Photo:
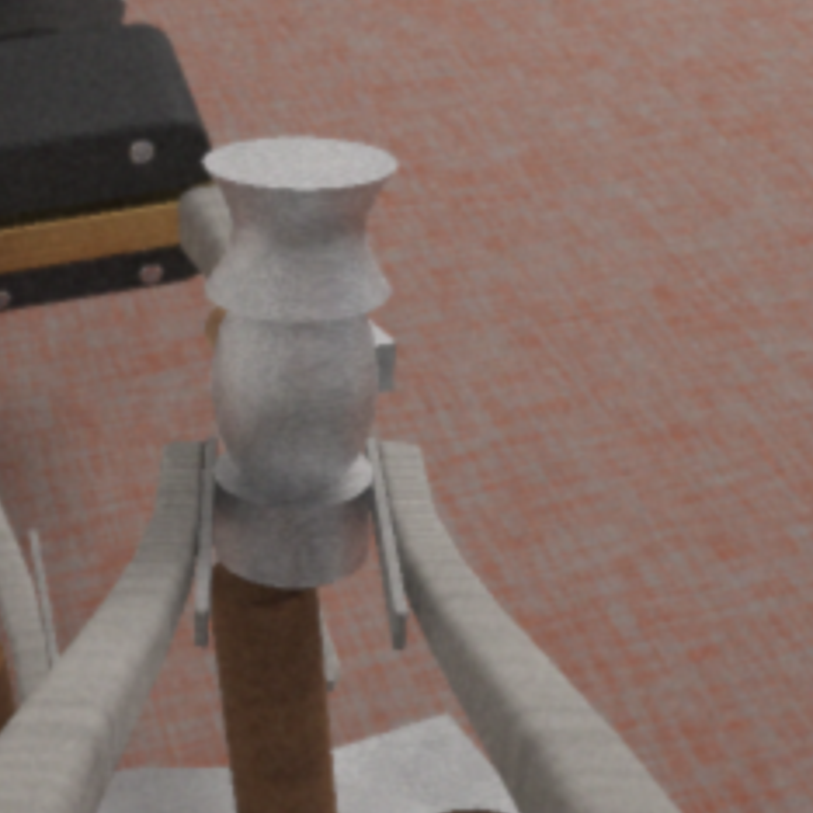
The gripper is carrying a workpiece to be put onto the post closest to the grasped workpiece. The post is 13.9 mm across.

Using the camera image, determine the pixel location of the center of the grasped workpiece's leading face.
[291, 547]

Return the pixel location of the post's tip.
[260, 575]

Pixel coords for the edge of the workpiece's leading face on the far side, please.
[286, 509]

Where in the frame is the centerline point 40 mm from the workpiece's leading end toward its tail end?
[298, 240]

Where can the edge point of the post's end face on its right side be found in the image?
[316, 570]

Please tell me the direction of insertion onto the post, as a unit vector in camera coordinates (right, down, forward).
[0.11, 0.91, 0.41]

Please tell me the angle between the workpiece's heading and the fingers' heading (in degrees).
90°

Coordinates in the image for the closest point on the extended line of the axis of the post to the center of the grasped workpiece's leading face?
[258, 554]

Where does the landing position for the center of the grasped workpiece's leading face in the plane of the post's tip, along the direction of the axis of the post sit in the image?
[293, 569]

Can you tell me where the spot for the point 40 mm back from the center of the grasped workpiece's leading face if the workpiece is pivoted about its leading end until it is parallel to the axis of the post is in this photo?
[261, 242]

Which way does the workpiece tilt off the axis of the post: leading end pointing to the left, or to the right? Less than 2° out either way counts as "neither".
Left

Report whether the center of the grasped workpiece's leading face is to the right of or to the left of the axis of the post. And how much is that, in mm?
Right, 4 mm

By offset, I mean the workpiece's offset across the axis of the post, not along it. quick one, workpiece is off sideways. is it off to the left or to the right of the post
to the right
